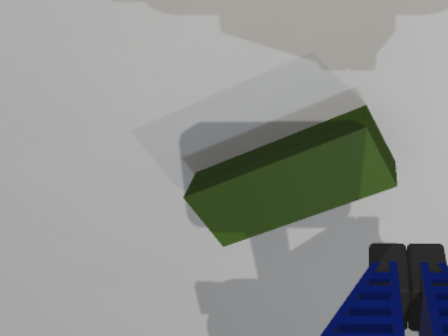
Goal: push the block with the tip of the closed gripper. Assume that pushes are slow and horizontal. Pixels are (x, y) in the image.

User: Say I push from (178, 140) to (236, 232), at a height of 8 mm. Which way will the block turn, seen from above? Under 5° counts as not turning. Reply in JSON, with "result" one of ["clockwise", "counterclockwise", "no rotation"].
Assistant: {"result": "counterclockwise"}

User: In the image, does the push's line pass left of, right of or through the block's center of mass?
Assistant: Left of it

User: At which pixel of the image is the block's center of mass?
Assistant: (291, 179)

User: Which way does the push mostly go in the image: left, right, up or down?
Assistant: down
